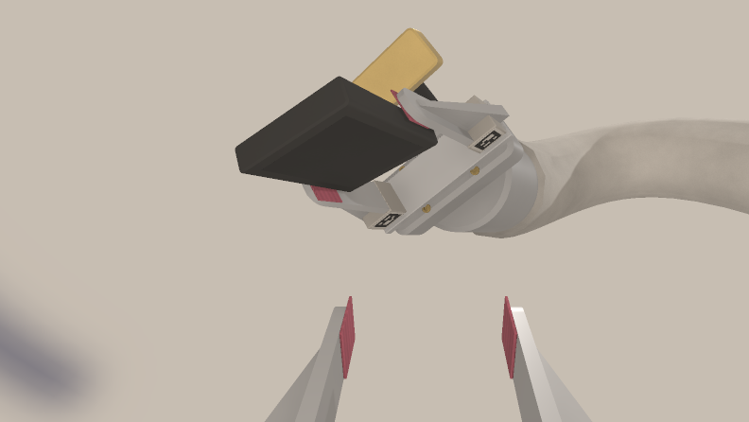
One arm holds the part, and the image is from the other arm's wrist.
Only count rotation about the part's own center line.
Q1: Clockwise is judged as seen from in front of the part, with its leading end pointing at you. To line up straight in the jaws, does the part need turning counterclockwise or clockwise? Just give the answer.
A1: counterclockwise
